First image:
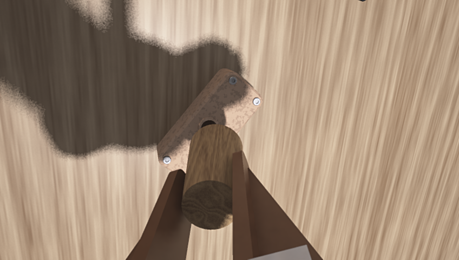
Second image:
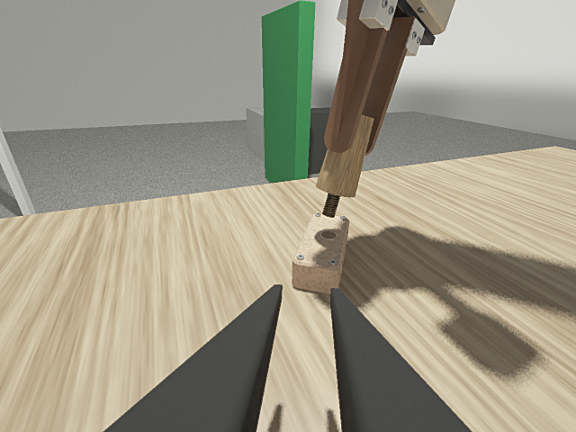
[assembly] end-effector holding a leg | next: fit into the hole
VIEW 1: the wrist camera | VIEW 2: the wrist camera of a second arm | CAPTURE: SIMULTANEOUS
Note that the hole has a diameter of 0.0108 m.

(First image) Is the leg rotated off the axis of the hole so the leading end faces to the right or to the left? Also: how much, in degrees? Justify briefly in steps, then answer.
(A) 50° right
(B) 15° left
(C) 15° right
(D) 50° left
Leading end at [217, 136]
50 mm back along its center line: [213, 178]
If it were straight, that would be at [242, 170]
The difference has a component of 28.6 px to the left
At about 2.15 px/mm, that's 28.6 / 2.15 = 13.3 mm
Its tail end leans asin(13.3 / 50) = 15° that way, so its leading end points to the right
Answer: C
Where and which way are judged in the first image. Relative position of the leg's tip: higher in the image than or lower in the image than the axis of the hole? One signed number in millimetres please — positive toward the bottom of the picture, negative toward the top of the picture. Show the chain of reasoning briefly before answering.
Leading end at [217, 136], hole at [209, 128]
Gap along the axis ≈ 16.7 mm
Pushed straight in, it lands at [211, 128]
Its miss has a component of 0.4 px toward the bottom of the picture
Scale that way ≈ 1.47 px/mm
Offset = 0.4 / 1.47 = 0.3 mm
Answer: +0.3
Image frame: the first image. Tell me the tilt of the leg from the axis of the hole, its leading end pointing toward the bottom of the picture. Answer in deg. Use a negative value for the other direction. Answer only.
-3
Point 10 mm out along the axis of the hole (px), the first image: [212, 132]
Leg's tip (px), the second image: [328, 215]
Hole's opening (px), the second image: [328, 234]
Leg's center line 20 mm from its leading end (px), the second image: [335, 189]
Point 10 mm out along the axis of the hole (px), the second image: [329, 223]
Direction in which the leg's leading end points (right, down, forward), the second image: [-0.23, 0.93, 0.29]
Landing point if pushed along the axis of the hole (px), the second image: [326, 235]
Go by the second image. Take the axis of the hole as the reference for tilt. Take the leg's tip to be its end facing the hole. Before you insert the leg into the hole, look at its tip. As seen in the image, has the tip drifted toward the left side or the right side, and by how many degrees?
The left side, 11 degrees
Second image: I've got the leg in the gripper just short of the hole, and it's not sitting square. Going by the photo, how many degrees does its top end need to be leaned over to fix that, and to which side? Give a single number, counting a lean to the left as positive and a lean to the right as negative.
11°
